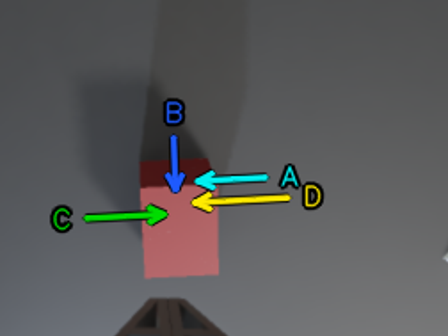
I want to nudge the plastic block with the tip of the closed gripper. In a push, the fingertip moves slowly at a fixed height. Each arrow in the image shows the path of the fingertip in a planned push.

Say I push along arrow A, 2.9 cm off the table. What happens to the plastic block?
It slides, and turns counterclockwise by about 25° (seen from above).
